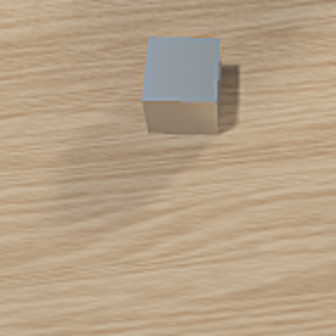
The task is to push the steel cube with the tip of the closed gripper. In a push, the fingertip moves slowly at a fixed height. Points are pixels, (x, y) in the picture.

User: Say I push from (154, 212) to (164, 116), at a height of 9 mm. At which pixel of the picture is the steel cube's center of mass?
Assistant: (183, 86)

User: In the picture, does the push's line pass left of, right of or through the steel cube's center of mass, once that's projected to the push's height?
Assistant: Left of it

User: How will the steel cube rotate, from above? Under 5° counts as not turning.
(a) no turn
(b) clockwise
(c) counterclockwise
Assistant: b
